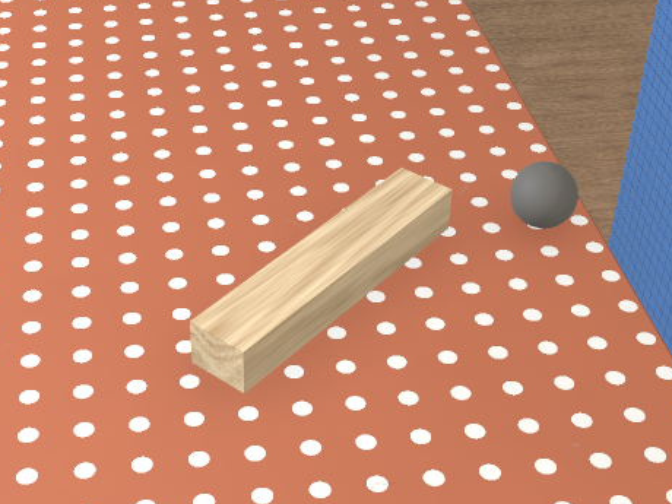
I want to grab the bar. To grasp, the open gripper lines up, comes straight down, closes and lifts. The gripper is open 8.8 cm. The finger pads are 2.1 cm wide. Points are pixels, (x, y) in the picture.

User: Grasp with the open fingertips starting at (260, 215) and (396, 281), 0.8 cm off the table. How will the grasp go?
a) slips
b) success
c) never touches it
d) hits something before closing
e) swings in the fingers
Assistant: b
